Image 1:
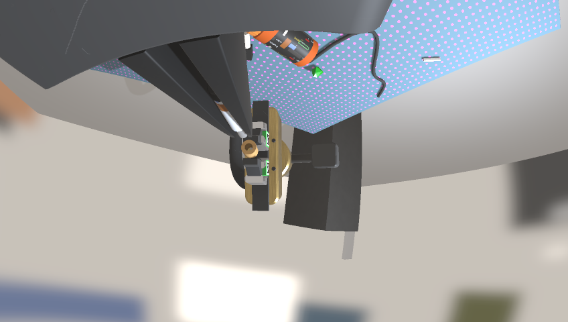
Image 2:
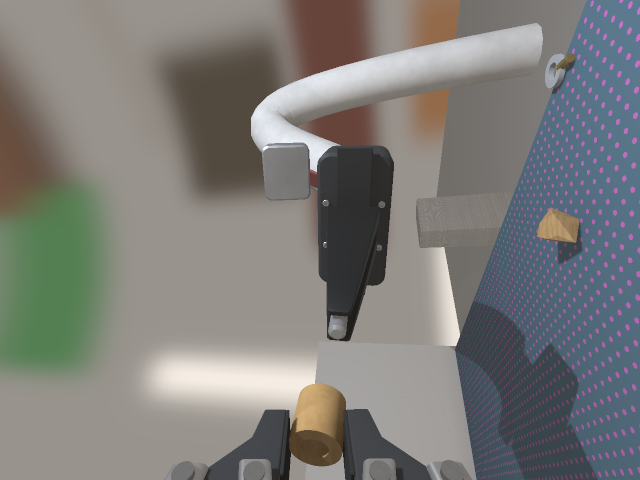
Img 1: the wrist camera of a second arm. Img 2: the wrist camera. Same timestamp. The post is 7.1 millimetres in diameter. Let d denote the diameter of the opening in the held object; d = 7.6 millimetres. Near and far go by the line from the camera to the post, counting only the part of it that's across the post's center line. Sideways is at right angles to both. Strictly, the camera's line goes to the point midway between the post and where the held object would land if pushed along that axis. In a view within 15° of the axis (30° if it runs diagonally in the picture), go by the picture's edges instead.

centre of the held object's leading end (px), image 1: [248, 147]
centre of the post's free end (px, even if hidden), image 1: [243, 134]
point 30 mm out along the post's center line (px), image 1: [249, 145]
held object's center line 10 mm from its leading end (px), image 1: [250, 150]
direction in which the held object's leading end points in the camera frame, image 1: [0.01, -0.22, -0.97]
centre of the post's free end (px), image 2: [336, 334]
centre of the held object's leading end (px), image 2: [322, 400]
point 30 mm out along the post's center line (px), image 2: [327, 399]
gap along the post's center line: 30 mm
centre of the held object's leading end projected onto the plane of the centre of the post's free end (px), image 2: [332, 335]
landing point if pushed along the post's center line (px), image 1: [242, 136]
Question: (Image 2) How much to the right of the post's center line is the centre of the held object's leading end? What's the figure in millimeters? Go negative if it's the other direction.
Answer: -1
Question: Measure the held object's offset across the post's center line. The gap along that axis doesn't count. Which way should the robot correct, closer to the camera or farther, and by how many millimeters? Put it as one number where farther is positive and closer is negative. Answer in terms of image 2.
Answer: -1 mm
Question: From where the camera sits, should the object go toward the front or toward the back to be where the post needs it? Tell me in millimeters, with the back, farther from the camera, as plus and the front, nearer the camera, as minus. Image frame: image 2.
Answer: -1 mm
